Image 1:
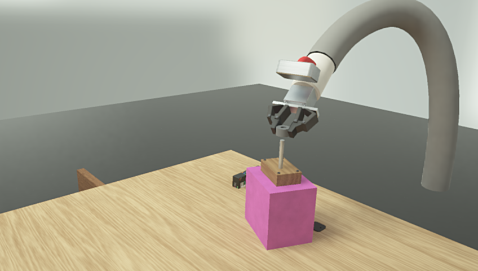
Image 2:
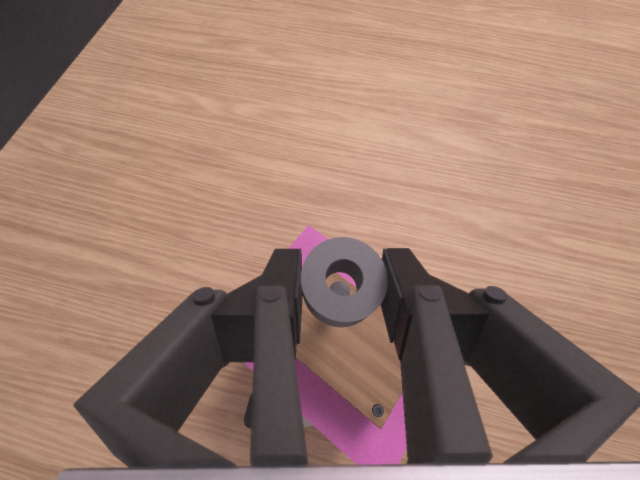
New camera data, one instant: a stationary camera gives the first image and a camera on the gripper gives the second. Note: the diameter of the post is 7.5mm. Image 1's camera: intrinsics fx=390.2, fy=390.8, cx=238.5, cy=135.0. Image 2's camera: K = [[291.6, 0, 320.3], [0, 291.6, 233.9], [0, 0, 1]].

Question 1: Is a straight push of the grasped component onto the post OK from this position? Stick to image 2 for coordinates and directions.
Yes. It's lined up and straight, so slide it straight on.
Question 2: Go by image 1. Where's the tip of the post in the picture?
(282, 140)
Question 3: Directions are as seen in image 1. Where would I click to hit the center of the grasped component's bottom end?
(283, 135)
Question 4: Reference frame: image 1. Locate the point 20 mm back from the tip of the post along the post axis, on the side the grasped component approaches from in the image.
(283, 129)
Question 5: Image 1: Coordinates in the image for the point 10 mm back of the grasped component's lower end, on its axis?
(283, 129)
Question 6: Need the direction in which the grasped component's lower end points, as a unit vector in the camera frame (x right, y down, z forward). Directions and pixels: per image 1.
[0.00, 0.95, 0.31]
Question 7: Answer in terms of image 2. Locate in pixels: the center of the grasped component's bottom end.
(339, 288)
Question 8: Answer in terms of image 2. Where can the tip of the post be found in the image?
(339, 291)
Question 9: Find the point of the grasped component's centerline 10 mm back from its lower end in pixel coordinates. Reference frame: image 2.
(343, 280)
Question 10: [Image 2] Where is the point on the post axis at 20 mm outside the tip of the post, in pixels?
(344, 277)
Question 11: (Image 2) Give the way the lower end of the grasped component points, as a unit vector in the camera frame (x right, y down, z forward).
[-0.03, 0.40, 0.92]
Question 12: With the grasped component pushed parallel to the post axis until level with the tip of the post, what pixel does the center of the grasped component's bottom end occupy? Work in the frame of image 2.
(338, 293)
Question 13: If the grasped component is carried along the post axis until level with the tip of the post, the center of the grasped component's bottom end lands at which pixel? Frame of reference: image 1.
(282, 140)
